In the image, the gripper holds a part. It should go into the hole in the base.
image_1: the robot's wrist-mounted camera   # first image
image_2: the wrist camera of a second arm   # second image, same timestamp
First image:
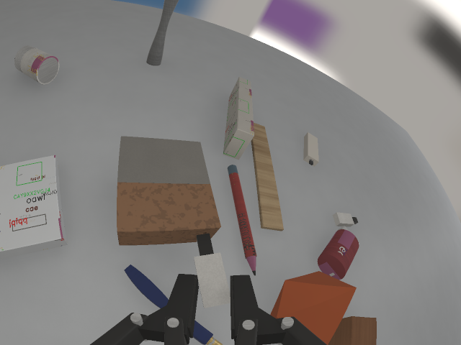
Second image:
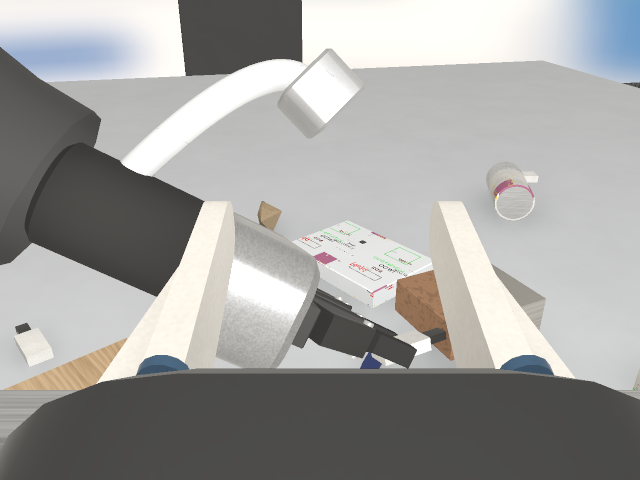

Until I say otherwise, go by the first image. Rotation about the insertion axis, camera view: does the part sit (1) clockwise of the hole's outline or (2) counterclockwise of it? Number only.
2
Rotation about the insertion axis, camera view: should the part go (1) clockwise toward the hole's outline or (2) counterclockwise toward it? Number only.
1
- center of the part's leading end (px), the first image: [202, 235]
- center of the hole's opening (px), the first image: [198, 234]
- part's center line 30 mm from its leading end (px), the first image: [214, 291]
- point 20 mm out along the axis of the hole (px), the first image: [206, 271]
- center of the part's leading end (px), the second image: [442, 333]
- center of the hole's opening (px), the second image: [440, 330]
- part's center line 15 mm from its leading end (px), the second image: [417, 341]
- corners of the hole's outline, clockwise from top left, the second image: [436, 322], [445, 330], [444, 338], [435, 330]
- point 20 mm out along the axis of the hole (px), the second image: [407, 341]
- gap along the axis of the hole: 1 mm
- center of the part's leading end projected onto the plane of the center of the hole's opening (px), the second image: [443, 332]
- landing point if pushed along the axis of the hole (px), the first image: [202, 234]
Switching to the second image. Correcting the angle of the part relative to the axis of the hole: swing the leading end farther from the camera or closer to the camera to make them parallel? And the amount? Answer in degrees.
farther, 2°
